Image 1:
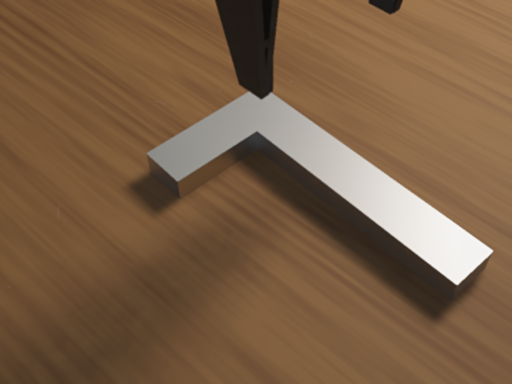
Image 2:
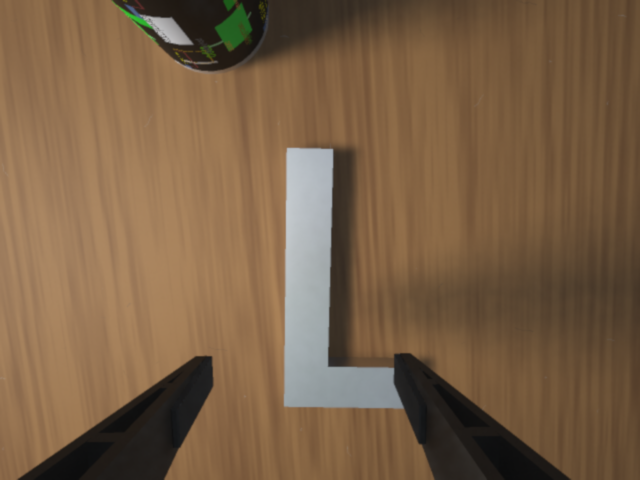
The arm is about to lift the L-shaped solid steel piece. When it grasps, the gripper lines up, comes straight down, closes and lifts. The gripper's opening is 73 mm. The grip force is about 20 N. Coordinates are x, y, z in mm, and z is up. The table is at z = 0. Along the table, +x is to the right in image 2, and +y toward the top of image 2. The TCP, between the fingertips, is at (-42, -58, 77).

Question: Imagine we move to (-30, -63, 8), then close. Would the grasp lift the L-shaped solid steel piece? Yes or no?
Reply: Yes
